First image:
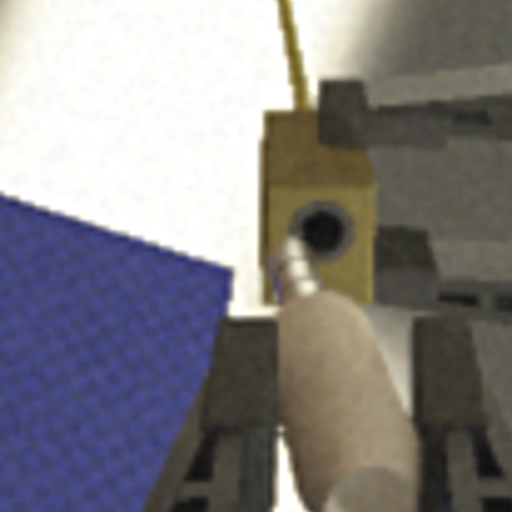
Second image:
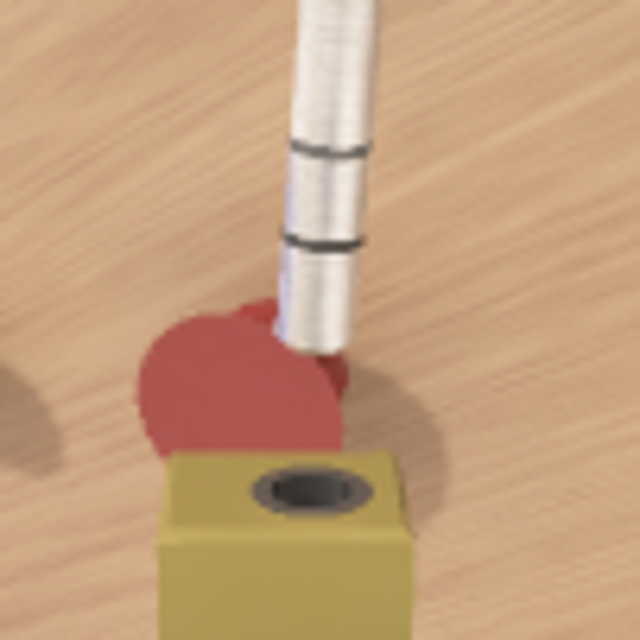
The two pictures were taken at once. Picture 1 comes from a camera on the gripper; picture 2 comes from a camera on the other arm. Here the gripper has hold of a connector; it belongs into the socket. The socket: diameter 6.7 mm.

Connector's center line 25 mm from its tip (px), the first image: (312, 327)
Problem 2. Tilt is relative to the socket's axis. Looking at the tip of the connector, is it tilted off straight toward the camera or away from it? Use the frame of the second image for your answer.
Away
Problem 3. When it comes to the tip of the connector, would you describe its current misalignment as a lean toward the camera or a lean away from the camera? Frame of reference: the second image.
Away
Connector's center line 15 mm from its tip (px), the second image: (328, 166)
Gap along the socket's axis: 11 mm
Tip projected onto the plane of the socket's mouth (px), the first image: (288, 229)
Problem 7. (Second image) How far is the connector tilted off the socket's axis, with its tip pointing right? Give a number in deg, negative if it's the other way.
-4
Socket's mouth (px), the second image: (311, 491)
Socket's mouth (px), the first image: (322, 232)
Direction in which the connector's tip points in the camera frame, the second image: [-0.07, 0.91, 0.40]
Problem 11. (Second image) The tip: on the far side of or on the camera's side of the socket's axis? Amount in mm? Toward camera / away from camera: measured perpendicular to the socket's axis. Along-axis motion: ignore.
5 mm to the far side
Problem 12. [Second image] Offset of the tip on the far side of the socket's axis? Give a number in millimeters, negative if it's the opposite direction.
+5
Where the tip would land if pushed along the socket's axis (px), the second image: (313, 466)
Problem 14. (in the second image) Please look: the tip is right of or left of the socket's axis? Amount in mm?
0 mm
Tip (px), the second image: (314, 344)
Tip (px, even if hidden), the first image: (290, 258)
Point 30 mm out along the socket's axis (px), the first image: (335, 322)
